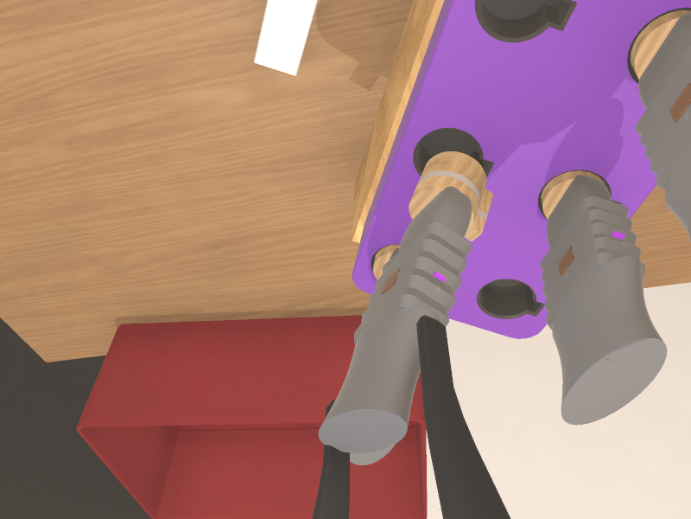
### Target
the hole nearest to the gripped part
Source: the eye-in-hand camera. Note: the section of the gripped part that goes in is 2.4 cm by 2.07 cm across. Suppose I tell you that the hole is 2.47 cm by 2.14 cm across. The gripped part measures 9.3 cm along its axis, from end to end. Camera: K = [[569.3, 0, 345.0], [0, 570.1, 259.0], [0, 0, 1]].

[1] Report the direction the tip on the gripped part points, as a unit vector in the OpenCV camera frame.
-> [0.36, -0.74, 0.58]
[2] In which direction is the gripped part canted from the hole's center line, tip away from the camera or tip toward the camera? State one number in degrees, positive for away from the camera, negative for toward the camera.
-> -8
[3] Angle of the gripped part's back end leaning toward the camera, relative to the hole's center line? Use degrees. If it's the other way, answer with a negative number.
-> -8
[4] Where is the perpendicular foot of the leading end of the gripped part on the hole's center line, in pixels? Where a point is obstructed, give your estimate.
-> (446, 172)
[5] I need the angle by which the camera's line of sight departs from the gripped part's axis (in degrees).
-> 43°
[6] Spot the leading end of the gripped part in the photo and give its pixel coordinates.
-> (455, 175)
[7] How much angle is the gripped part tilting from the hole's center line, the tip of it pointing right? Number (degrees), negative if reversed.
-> 11
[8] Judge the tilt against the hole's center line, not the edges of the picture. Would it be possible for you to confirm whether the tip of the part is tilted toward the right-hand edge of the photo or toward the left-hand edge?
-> It is tilted toward the right-hand edge.
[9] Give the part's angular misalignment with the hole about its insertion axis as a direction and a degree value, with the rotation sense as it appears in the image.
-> clockwise 14 deg
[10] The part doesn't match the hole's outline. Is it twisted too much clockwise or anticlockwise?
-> clockwise
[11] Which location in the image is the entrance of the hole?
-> (447, 158)
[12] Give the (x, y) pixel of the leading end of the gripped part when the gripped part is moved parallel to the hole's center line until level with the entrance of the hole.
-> (456, 161)
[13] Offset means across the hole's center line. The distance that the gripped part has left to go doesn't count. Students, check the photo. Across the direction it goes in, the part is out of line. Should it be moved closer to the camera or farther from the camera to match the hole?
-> Closer
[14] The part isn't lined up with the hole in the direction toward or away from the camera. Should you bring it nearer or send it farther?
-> Nearer
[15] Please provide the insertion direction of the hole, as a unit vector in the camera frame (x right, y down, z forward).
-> [0.18, -0.66, 0.73]
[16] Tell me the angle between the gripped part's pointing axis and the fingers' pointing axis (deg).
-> 21°
